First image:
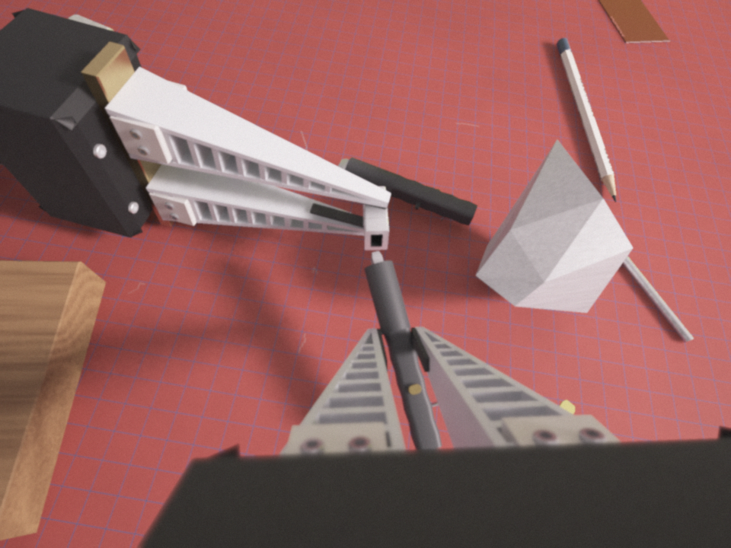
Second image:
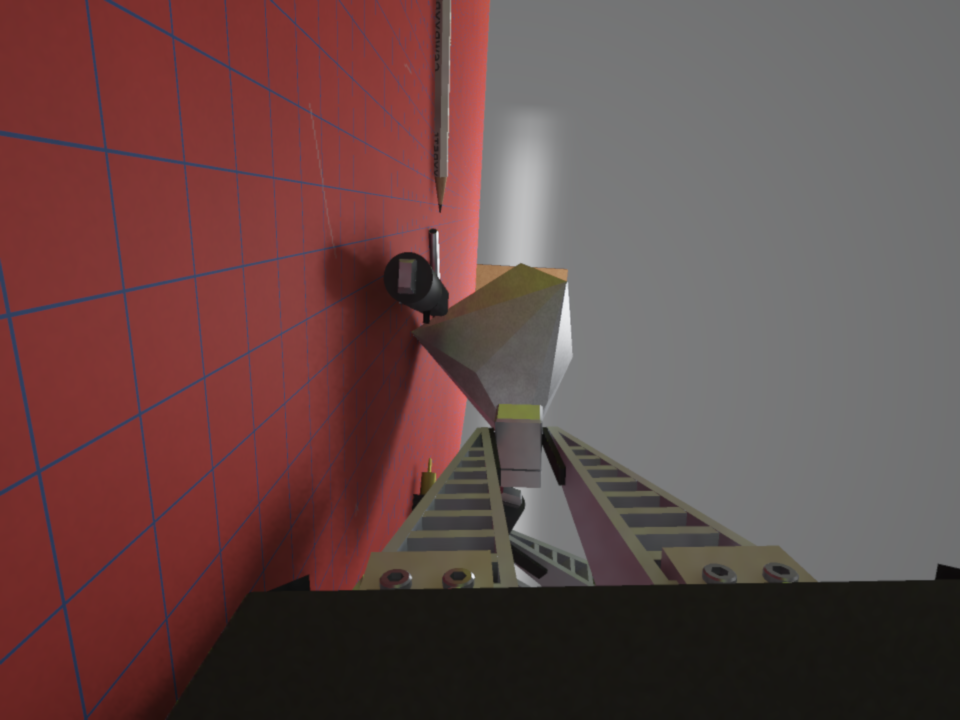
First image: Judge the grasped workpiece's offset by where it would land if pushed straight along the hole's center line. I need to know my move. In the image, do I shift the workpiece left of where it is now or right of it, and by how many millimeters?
Right of it, 1.0 mm
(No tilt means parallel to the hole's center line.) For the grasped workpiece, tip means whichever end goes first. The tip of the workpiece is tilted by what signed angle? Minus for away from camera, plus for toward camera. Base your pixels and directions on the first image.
+20°
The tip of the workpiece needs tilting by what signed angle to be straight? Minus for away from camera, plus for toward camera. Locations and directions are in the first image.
-20°
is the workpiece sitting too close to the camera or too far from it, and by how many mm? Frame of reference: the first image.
too far from the camera, 2.0 mm
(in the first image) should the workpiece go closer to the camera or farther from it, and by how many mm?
closer to the camera, 2.0 mm
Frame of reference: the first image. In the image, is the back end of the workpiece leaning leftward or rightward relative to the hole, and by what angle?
Rightward, 12°
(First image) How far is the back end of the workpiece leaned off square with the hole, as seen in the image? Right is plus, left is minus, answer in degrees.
12°
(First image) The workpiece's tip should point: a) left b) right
b
